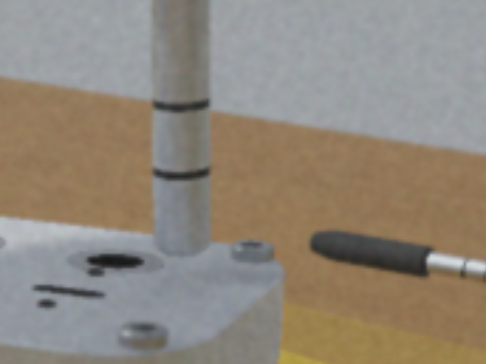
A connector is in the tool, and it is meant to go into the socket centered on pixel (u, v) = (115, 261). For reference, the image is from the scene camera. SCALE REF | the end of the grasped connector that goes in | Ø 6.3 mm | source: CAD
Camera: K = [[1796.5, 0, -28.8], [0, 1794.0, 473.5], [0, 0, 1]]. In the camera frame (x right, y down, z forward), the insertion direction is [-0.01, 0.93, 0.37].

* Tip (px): [182, 251]
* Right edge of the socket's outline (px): [144, 262]
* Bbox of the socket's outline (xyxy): [85, 254, 144, 269]
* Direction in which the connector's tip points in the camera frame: [0.05, 0.91, 0.40]
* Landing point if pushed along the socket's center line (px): [181, 272]

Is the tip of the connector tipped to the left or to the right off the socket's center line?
Right

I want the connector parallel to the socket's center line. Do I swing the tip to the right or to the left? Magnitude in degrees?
3° left

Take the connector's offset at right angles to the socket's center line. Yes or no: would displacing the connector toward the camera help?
No

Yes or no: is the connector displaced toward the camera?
Yes

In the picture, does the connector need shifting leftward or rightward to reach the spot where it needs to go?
It needs shifting leftward.
